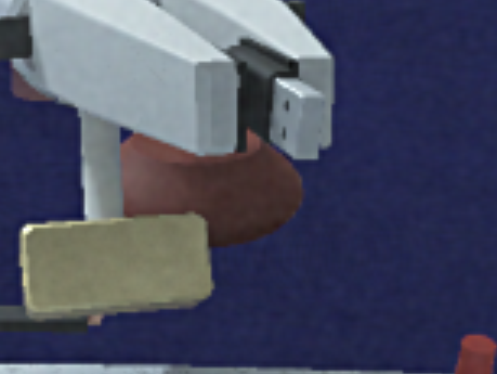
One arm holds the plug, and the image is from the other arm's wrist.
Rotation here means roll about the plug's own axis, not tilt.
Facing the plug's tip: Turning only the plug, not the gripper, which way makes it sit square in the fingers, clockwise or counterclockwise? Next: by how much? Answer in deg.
3° counterclockwise
